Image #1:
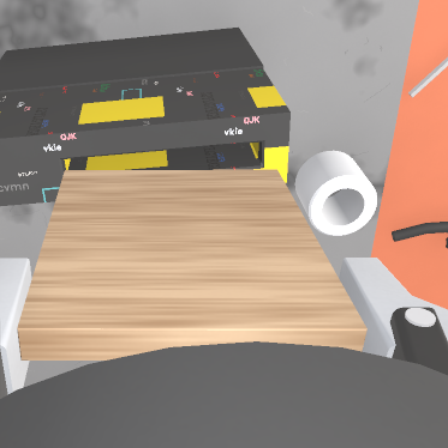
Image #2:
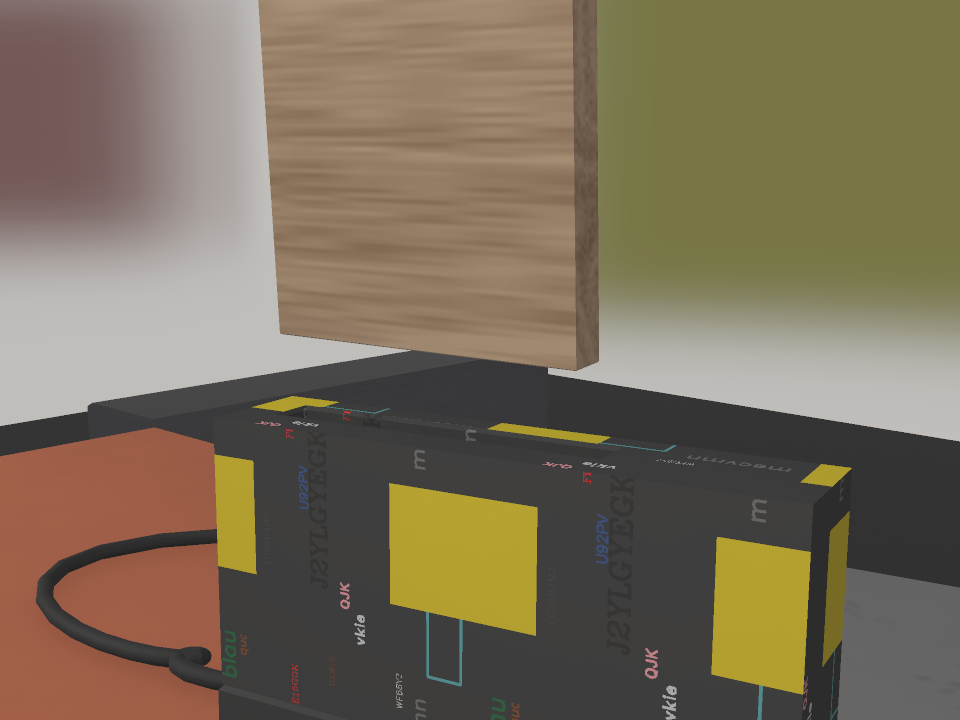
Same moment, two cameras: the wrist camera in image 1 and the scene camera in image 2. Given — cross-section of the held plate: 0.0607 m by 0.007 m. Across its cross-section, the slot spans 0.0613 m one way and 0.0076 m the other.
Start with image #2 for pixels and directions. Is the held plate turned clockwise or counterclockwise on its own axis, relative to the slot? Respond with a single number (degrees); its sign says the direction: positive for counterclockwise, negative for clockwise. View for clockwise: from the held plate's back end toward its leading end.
-5
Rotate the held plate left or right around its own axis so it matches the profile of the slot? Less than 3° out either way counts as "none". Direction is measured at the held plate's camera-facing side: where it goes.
Right
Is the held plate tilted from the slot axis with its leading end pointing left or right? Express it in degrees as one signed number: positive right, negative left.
2
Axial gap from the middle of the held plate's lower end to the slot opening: 13.8 mm
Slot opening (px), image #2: (439, 429)
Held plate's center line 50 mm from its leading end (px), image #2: (416, 36)
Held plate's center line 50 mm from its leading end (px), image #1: (180, 261)
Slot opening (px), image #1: (161, 163)
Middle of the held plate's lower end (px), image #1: (170, 181)
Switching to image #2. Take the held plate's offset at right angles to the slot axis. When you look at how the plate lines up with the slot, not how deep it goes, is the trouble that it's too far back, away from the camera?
Yes
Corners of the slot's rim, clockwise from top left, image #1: (61, 160), (262, 142), (261, 166), (65, 183)
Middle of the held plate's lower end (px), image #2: (428, 347)
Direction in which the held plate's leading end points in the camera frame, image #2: [0.03, 0.97, 0.22]
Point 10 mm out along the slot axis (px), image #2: (439, 370)
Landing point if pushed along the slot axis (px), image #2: (428, 428)
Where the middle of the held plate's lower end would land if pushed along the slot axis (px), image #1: (168, 162)
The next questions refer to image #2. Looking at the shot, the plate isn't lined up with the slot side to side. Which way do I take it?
Right
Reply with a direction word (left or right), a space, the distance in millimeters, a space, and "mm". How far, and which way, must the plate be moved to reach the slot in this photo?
right 1.8 mm
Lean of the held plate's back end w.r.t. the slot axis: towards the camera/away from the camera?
Towards
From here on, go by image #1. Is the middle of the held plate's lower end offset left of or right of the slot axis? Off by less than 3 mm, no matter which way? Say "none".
none
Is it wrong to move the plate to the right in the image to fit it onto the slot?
Yes
